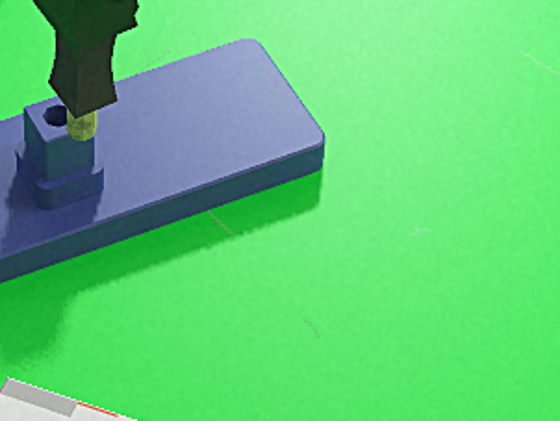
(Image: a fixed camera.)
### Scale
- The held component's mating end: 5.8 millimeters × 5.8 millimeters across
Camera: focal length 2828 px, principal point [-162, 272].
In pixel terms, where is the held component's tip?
[81, 130]
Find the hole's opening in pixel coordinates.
[58, 115]
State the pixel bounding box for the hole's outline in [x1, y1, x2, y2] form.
[43, 104, 73, 126]
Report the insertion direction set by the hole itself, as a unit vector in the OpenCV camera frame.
[0.08, 0.65, 0.76]
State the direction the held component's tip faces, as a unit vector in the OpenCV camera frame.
[0.05, 0.61, 0.79]
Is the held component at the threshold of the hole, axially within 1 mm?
No
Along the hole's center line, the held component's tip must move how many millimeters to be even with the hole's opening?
24.4 mm
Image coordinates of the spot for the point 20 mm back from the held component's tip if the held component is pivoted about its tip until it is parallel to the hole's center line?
[79, 61]
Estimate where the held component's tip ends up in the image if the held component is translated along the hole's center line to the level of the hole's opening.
[83, 209]
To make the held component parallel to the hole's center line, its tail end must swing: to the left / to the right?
Left
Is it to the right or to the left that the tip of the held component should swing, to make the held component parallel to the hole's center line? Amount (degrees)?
2.0 degrees right
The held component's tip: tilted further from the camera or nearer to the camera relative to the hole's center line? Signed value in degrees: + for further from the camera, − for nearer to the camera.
3.0
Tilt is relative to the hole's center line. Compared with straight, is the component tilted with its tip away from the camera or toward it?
It's tilted with its tip away from the camera.
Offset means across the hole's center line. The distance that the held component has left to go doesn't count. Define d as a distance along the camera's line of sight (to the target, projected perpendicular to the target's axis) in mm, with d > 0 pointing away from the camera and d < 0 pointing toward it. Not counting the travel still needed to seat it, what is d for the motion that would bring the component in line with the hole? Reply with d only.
27.5
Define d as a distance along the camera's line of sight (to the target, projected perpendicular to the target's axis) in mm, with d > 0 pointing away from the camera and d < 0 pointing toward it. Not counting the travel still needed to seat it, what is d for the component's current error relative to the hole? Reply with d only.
-27.5
